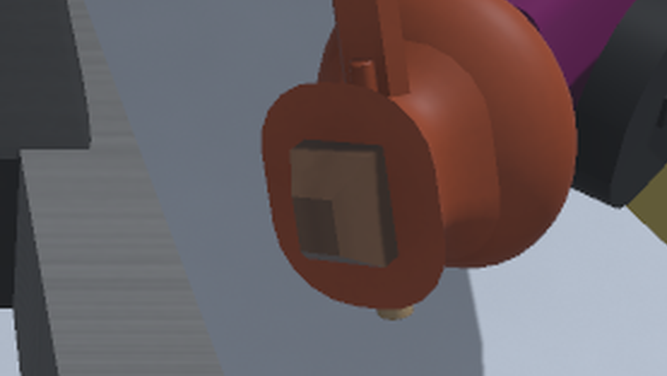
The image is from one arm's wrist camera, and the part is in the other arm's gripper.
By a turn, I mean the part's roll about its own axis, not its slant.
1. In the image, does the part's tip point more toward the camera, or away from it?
Toward
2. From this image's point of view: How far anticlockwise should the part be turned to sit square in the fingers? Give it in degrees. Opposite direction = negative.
-22
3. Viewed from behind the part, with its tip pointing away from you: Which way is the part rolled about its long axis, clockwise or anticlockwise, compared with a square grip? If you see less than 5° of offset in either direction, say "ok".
Clockwise
